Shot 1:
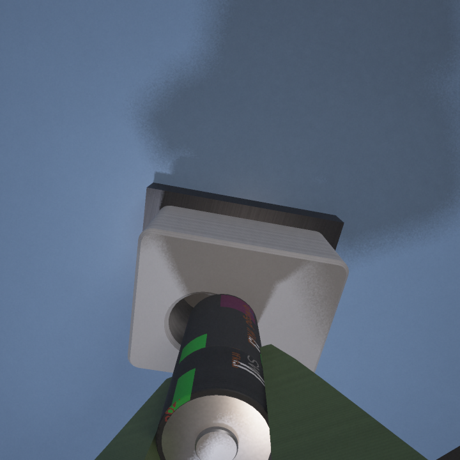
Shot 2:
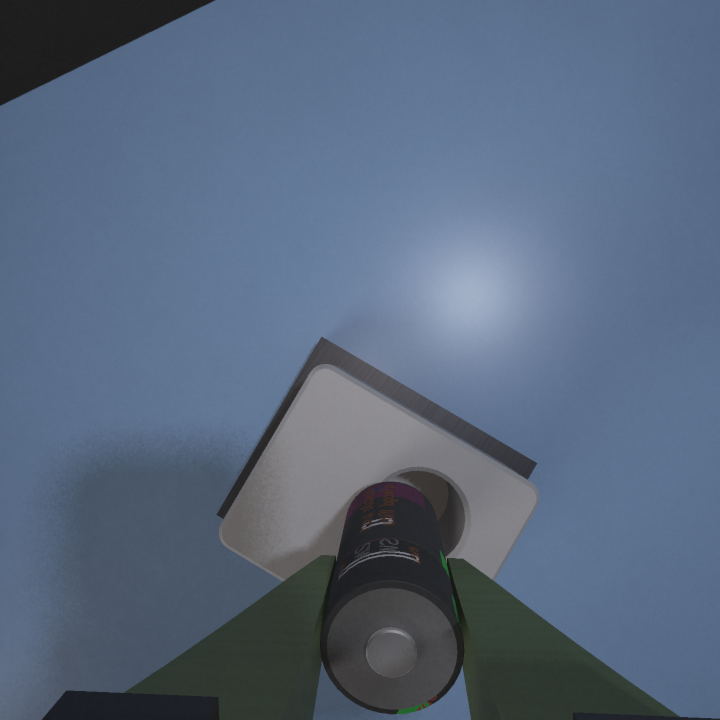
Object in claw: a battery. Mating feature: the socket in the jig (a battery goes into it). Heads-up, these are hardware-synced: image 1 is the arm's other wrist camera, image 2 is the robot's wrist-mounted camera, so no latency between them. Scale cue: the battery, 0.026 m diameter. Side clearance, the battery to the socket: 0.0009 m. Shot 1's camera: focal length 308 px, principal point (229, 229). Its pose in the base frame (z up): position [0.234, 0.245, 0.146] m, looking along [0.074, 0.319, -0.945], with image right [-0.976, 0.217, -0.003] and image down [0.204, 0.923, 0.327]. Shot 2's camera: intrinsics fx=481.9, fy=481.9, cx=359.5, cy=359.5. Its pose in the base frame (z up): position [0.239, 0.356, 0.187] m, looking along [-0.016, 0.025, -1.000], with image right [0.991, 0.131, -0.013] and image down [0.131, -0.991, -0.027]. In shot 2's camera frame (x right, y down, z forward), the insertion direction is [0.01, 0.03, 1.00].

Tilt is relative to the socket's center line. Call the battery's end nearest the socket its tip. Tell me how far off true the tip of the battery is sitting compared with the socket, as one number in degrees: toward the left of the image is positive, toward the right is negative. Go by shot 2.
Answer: -5°
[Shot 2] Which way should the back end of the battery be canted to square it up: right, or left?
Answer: It should be canted right.
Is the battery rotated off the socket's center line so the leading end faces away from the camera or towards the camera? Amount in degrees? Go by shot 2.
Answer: Towards, 7°
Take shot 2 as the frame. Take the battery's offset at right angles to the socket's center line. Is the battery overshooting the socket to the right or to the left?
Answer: left
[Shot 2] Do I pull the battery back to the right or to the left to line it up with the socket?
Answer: right
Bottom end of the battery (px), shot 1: (222, 326)
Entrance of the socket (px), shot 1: (203, 326)
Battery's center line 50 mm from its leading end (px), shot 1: (216, 443)
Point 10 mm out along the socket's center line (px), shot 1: (201, 344)
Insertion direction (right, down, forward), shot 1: [0.00, -0.33, 0.94]
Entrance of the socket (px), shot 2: (418, 519)
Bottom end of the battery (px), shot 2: (391, 525)
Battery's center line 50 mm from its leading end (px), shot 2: (391, 649)
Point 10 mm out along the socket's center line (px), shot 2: (422, 531)
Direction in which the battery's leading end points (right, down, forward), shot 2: [0.06, -0.11, 0.99]
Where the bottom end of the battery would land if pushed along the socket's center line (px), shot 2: (390, 520)
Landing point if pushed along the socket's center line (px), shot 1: (222, 319)
